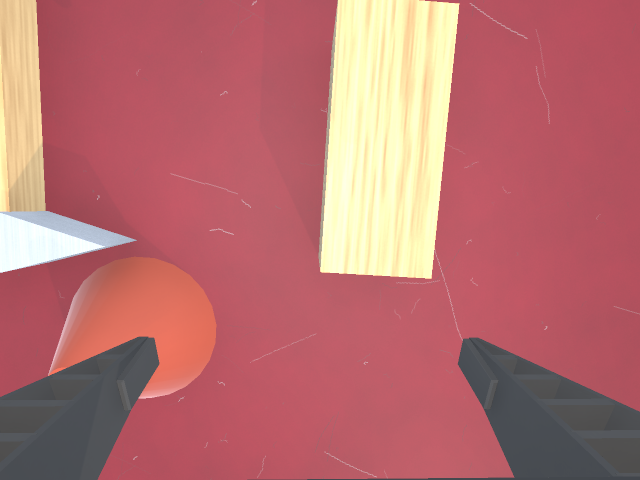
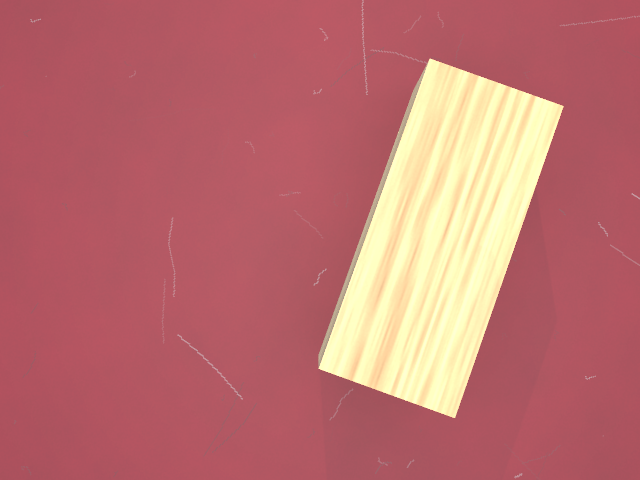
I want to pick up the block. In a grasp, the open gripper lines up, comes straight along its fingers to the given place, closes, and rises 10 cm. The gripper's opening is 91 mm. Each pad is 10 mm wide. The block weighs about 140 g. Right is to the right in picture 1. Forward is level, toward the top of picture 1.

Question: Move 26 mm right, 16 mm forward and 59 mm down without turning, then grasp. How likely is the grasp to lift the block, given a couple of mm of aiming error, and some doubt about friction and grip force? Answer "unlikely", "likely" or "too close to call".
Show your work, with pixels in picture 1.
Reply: Open fingertips: (269, 263) and (458, 264)
Their height above the table: 28 mm
Way in: clear.
The fingers overlap it by 15 mm from their tips.
Width at the pads: 48 mm
Once gripped, the pads press on it head-on.
Weight: about 140 g
Center of mass: (377, 151)
The pads can hold that.
Answer: likely

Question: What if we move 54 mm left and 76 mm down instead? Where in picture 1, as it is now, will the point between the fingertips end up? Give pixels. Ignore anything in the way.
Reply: (209, 287)

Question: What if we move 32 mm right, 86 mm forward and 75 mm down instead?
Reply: (374, 121)

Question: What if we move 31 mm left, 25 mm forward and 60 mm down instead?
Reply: (246, 244)

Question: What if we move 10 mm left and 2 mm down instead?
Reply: (278, 348)

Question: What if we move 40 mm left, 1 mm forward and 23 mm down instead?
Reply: (201, 320)

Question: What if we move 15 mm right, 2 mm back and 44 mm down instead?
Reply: (345, 309)

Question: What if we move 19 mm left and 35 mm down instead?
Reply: (265, 312)

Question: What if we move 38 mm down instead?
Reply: (310, 309)
